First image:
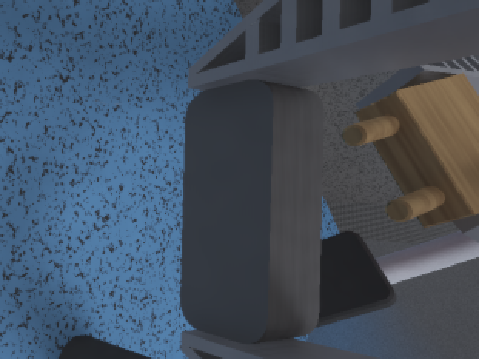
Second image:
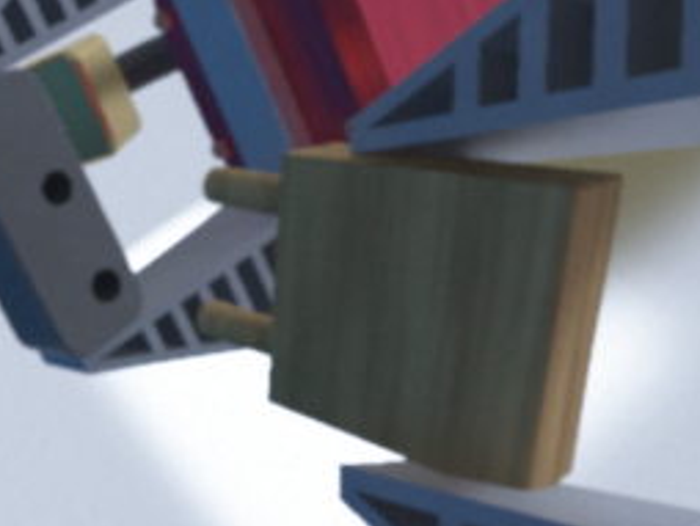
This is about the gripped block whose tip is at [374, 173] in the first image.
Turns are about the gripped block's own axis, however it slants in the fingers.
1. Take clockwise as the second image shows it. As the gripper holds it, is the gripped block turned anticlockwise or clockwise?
anticlockwise
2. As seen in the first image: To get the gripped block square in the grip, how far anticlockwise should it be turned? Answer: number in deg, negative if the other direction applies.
14
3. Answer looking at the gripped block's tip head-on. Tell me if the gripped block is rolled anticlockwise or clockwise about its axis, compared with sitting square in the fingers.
clockwise
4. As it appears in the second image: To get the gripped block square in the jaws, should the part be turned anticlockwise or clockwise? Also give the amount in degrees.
clockwise, 14°
